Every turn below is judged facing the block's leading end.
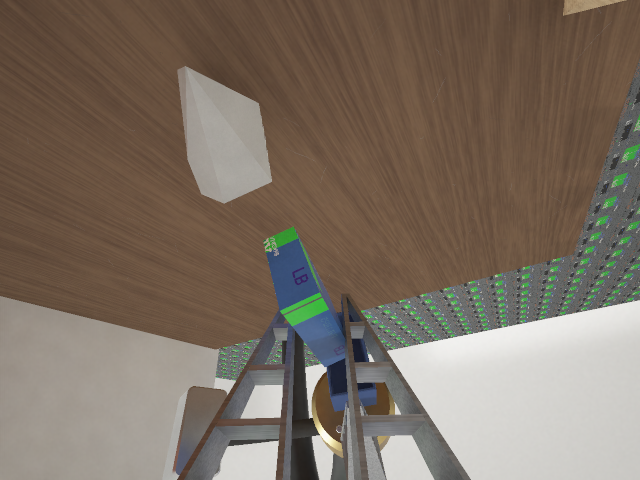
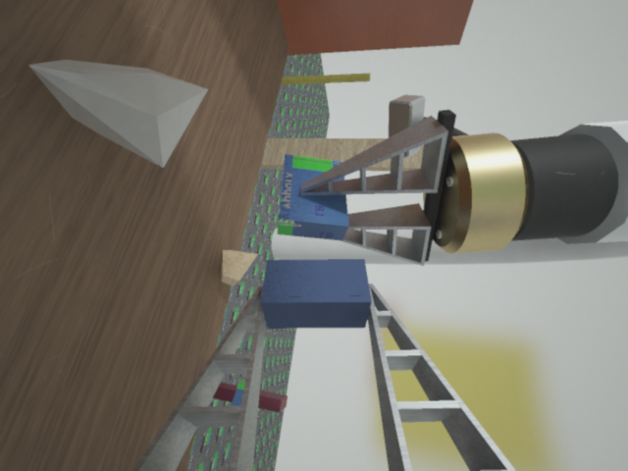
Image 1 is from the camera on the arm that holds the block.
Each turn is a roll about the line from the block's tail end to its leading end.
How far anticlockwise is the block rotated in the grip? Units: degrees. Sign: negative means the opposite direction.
-17

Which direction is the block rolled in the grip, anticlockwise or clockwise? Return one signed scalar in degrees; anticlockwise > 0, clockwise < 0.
-17

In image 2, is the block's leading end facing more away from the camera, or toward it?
Toward
